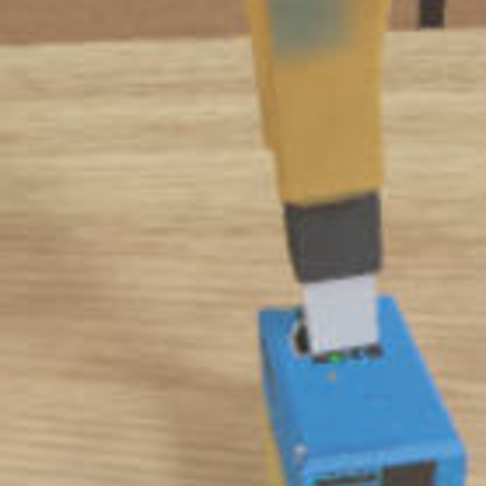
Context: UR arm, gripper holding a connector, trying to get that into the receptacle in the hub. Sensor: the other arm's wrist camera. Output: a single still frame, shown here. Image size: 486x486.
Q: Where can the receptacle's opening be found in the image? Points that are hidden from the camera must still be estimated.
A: (326, 337)
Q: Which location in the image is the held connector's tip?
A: (340, 333)
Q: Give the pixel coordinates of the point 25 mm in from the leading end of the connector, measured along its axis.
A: (330, 212)
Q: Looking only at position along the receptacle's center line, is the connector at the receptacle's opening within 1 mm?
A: yes
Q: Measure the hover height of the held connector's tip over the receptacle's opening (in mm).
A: 1 mm
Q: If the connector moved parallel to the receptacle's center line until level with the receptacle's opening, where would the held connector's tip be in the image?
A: (340, 337)
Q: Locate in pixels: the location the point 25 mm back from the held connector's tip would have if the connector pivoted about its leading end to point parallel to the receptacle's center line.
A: (339, 208)
